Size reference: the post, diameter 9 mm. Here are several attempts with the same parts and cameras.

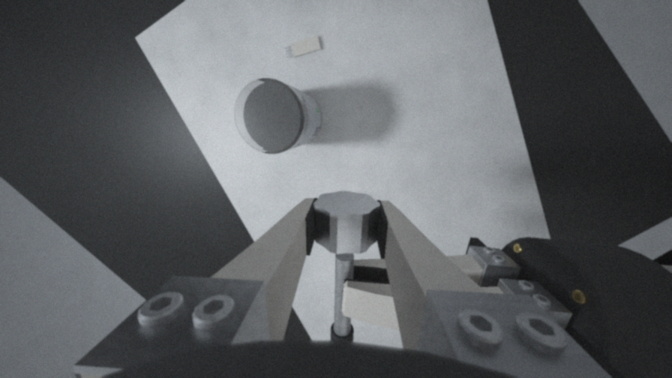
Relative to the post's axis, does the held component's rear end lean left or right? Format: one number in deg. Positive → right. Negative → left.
0
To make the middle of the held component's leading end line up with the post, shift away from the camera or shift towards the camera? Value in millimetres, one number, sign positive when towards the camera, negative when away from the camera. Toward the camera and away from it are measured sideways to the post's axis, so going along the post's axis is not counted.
0.0
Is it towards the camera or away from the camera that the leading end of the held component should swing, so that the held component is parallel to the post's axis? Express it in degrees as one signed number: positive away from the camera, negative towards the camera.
-1
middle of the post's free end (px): (344, 255)
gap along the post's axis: 9.8 mm

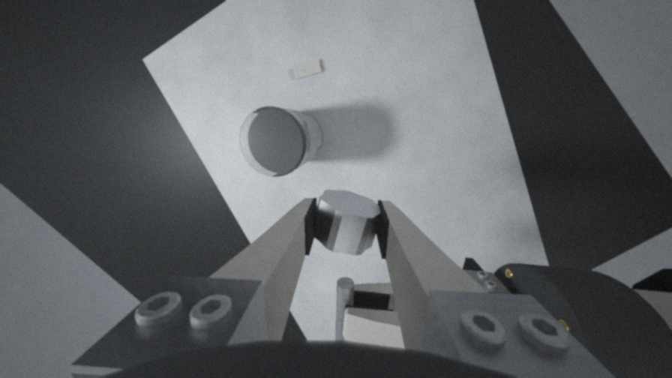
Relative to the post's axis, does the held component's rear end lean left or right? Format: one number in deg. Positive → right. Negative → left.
13
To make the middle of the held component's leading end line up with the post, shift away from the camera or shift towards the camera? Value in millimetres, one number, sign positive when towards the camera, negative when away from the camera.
-2.0
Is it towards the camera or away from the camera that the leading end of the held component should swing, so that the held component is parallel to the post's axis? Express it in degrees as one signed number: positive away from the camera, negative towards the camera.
-1
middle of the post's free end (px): (345, 282)
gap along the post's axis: 27.2 mm

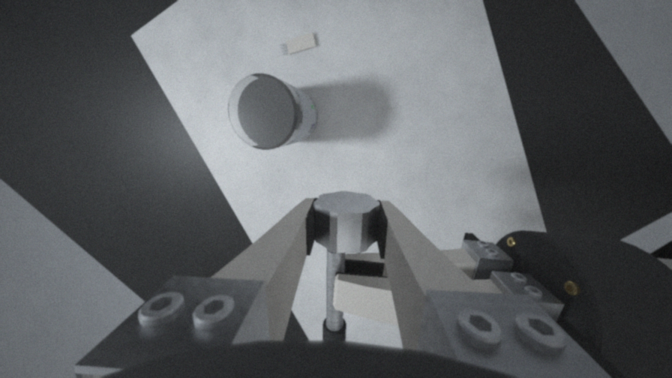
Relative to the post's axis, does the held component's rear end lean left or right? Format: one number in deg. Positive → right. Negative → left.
0
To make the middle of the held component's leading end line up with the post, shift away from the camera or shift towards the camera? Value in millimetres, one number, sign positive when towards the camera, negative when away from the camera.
-0.2
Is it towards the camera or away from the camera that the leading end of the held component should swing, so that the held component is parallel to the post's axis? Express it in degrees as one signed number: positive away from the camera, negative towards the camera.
0
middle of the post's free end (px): (336, 248)
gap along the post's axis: 6.4 mm

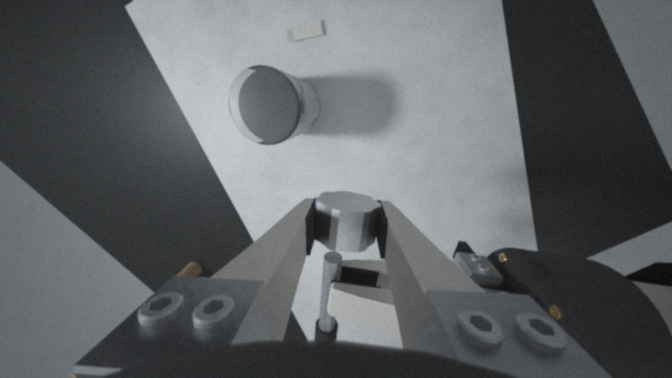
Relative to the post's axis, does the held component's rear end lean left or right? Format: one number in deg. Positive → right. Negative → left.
0
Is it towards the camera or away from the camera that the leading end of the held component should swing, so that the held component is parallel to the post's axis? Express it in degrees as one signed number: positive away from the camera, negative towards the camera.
6
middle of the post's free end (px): (333, 257)
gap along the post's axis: 12.0 mm

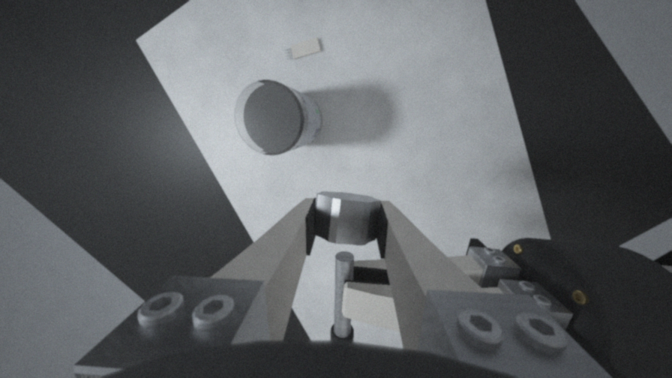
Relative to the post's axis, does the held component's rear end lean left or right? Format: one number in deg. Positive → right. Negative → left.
5
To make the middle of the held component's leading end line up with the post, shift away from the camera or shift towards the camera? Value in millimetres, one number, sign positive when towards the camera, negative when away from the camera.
-1.5
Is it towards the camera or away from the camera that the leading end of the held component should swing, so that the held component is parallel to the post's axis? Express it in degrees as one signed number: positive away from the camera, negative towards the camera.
12
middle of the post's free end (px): (344, 256)
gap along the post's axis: 12.2 mm

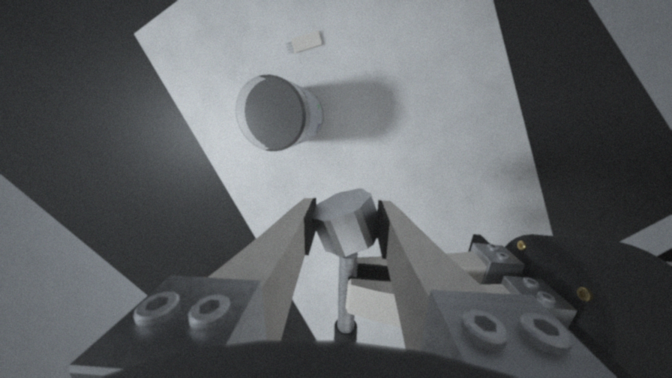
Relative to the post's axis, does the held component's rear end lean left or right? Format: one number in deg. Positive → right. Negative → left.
-21
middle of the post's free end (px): (348, 253)
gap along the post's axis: 9.1 mm

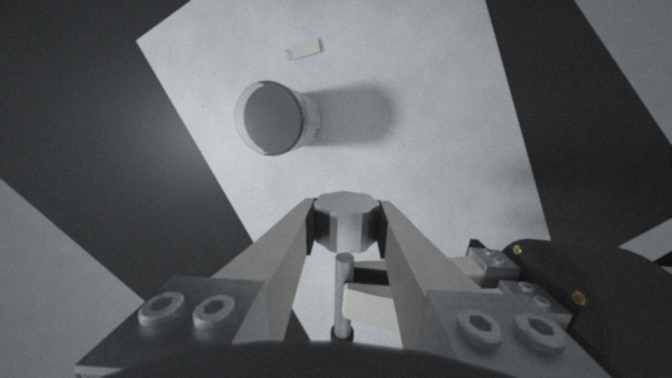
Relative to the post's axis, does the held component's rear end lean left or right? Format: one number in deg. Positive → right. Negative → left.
0
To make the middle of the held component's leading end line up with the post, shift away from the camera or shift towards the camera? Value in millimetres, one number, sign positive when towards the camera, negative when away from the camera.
0.0
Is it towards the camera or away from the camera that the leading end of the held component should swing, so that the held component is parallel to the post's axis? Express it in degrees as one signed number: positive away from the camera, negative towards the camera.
0
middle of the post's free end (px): (344, 257)
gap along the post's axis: 10.8 mm

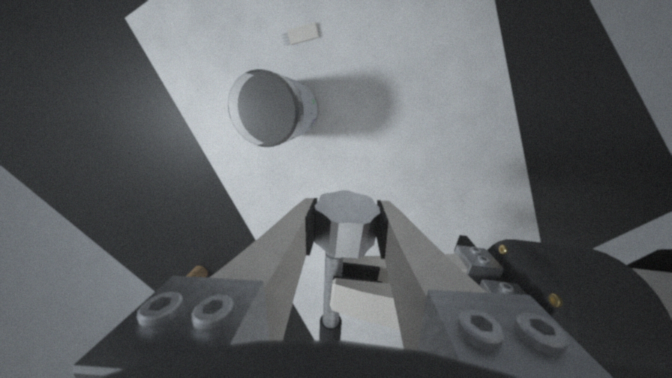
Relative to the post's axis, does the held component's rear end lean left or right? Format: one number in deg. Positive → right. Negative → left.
2
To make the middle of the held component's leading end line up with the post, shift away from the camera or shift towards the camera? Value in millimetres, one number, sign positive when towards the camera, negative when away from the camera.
-1.0
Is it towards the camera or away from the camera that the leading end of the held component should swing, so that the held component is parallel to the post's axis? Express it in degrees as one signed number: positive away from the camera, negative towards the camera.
-5
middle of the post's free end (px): (334, 253)
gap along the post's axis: 10.0 mm
